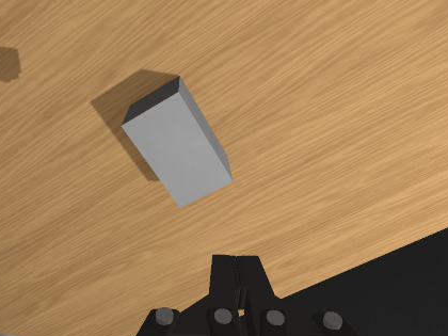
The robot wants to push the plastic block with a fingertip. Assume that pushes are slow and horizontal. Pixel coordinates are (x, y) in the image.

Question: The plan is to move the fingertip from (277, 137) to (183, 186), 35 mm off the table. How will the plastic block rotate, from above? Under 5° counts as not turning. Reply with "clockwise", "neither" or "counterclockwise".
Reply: clockwise
